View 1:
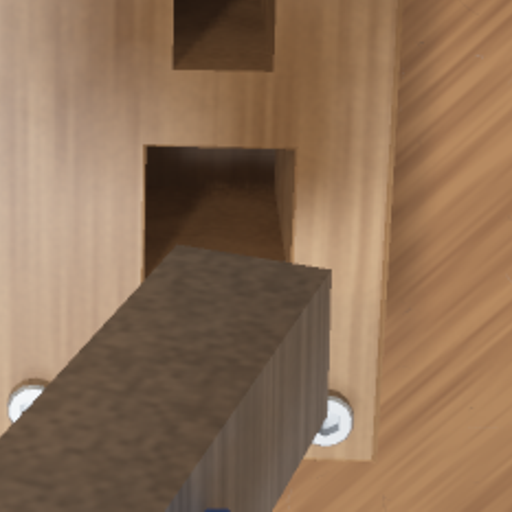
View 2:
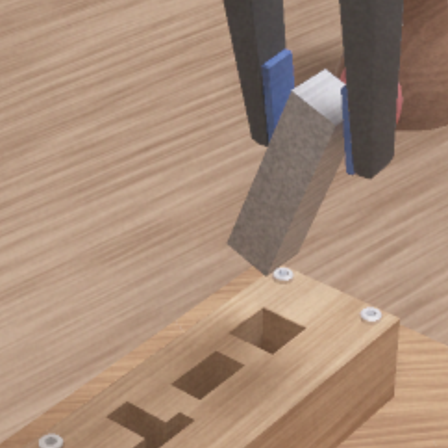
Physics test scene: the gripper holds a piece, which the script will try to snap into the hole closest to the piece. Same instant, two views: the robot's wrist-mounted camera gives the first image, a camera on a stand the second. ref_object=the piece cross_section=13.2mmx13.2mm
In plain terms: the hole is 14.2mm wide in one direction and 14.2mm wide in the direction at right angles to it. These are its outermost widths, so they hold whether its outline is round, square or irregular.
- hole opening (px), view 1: (218, 217)
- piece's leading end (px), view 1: (252, 329)
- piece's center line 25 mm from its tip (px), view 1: (142, 478)
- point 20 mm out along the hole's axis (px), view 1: (225, 309)
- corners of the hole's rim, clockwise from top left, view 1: (145, 146), (295, 150), (290, 287), (143, 282)
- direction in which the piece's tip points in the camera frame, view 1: [0.43, -0.25, 0.87]
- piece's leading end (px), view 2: (262, 248)
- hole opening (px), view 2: (267, 329)
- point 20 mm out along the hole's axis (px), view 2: (269, 264)
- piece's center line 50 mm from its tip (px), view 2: (328, 102)
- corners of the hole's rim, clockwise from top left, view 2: (228, 332), (262, 306), (306, 327), (272, 353)
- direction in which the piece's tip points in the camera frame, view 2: [-0.32, 0.67, 0.67]
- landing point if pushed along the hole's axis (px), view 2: (260, 327)
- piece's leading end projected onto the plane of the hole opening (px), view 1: (240, 216)

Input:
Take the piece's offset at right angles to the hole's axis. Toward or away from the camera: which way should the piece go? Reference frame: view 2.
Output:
Toward the camera

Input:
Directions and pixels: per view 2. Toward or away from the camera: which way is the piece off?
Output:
Away from the camera

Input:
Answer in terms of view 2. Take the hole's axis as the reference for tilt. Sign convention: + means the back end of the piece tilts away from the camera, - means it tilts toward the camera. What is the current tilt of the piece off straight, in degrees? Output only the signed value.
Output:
-12

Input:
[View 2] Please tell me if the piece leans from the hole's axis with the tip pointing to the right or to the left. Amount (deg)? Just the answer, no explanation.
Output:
left, 17°

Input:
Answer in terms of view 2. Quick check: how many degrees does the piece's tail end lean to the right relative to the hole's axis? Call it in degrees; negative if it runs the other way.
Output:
17
